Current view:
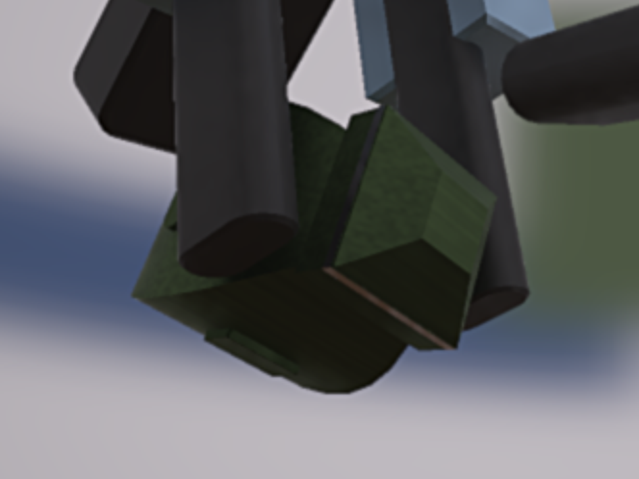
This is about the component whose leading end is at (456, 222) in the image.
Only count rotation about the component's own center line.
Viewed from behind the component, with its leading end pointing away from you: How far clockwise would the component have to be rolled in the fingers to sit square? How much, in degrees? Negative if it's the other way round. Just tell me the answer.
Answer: +15.2
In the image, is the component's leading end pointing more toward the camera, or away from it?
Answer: toward
